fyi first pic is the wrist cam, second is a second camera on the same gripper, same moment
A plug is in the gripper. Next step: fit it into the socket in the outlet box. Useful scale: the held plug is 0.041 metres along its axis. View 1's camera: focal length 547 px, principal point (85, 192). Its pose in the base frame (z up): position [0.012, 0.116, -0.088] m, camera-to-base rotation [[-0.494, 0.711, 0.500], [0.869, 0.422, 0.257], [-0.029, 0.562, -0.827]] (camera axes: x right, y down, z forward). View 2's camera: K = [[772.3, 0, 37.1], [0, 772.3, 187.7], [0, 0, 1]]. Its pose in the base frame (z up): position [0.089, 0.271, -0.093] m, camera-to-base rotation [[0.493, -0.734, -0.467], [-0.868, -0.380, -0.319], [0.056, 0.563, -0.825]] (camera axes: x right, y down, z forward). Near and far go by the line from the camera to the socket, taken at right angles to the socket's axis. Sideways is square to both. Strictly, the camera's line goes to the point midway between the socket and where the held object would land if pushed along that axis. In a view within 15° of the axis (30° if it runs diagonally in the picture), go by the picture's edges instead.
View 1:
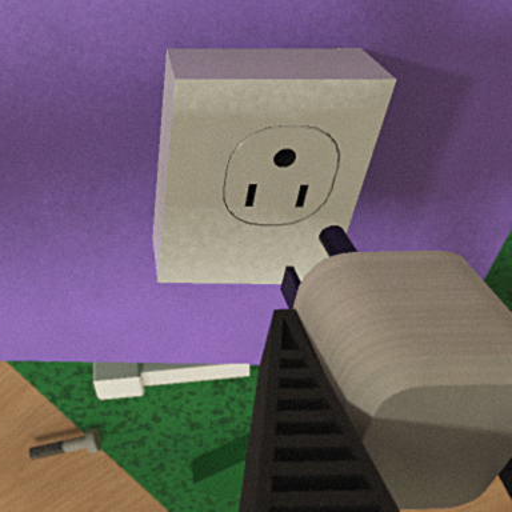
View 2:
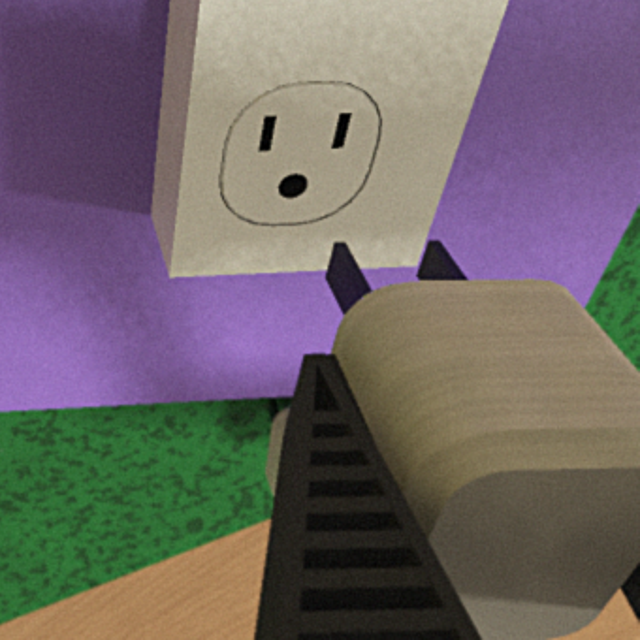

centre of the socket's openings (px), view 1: (280, 178)
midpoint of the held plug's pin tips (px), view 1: (323, 256)
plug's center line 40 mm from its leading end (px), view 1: (432, 449)
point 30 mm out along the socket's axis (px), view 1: (319, 259)
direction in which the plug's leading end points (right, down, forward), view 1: [-0.01, -0.56, 0.83]
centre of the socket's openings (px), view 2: (299, 158)
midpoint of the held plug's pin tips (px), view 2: (371, 285)
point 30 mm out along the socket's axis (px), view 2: (370, 271)
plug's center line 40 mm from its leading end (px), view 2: (523, 557)
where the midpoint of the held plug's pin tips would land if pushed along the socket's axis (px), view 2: (297, 166)
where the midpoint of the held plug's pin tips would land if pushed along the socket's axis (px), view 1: (281, 172)
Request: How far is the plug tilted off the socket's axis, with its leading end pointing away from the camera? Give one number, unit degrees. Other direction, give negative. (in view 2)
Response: 1
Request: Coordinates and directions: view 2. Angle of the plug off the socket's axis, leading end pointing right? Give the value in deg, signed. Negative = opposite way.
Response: 2
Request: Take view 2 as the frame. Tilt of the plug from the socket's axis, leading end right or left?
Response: right
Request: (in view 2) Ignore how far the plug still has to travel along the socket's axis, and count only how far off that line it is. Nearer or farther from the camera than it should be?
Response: farther
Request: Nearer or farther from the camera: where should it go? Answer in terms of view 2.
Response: nearer
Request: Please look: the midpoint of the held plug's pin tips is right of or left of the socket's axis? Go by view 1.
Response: right
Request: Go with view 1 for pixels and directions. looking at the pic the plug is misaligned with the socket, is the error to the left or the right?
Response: to the right
